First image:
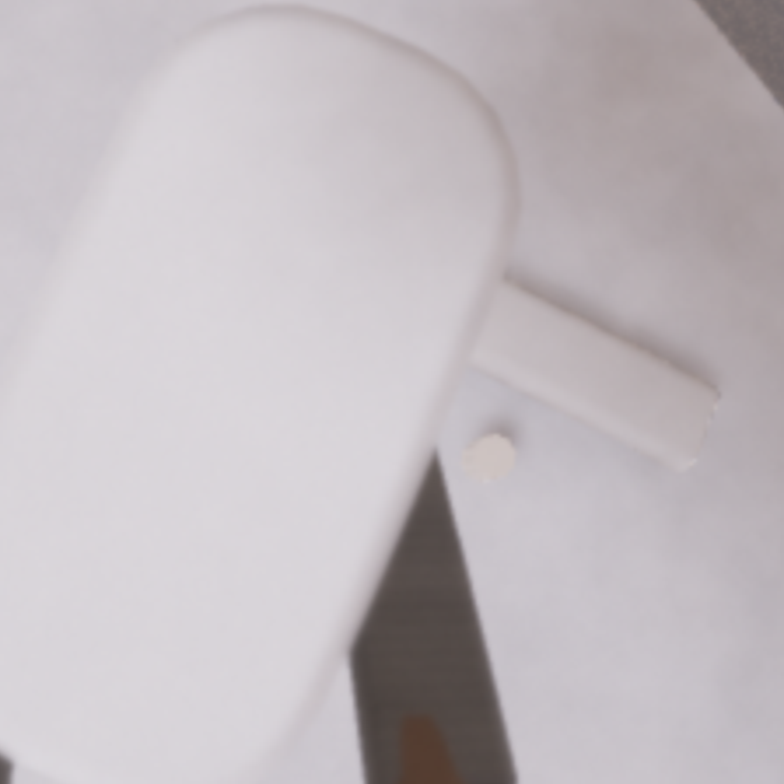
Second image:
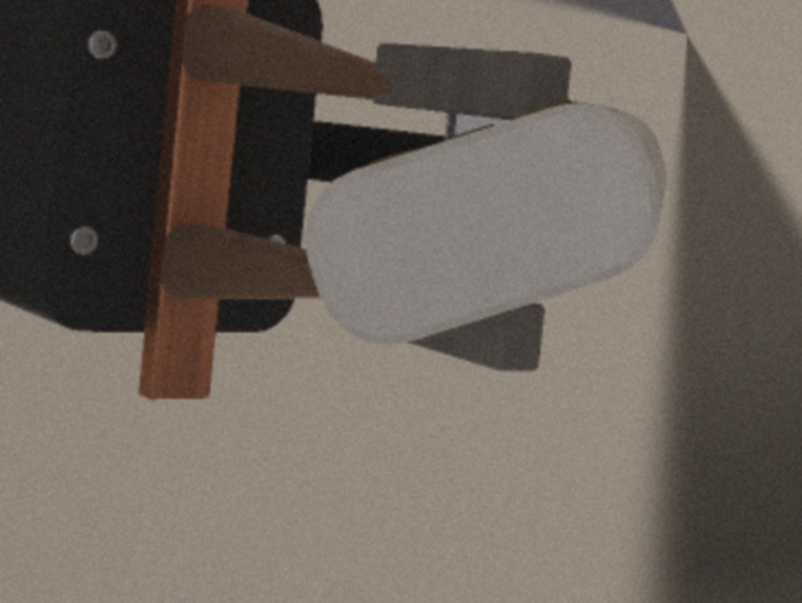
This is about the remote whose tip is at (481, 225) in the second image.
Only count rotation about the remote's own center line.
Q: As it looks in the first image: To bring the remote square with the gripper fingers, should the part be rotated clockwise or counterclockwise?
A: Counterclockwise
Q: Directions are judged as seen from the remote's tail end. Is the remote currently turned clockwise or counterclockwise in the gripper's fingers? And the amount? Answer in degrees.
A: Clockwise, 24°
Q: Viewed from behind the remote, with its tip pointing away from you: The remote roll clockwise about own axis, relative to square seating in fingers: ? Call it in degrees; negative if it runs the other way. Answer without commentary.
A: 24
